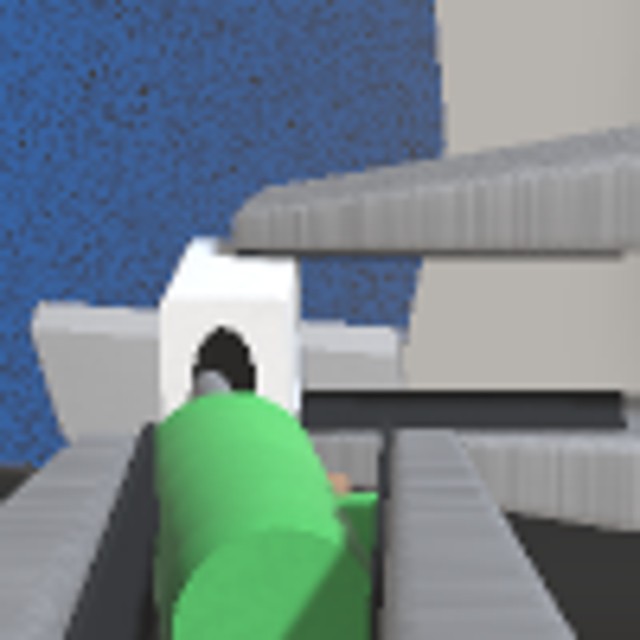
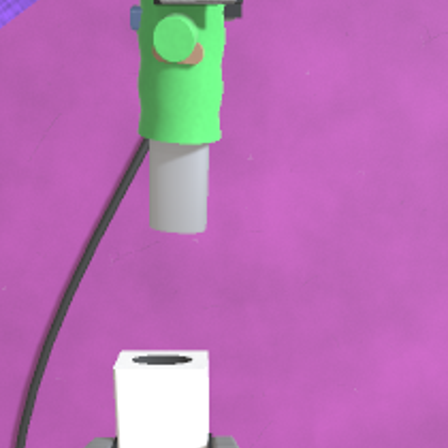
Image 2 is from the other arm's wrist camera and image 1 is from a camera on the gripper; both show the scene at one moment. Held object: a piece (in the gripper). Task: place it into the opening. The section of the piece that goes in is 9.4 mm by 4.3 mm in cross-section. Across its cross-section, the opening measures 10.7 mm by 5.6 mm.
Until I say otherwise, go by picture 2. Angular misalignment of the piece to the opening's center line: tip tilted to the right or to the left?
Left
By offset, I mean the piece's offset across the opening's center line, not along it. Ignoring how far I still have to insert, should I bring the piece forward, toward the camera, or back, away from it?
I should bring it back.
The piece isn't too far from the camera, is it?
No, it isn't.
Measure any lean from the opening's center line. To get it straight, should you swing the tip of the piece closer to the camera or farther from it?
closer
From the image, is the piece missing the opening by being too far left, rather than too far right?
No
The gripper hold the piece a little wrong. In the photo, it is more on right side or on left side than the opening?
Right side
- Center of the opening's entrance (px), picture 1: (224, 386)
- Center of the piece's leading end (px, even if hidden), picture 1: (211, 429)
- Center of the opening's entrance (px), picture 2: (162, 359)
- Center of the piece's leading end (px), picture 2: (177, 229)
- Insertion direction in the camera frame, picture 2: [-0.02, 0.94, 0.34]
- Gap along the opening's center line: 23.2 mm
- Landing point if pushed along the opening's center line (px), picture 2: (180, 361)
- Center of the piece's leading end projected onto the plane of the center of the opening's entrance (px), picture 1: (237, 349)
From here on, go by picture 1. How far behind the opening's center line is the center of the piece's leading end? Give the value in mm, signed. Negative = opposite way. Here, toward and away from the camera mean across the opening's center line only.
-3.6
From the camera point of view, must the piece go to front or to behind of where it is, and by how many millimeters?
To behind, 3.6 mm
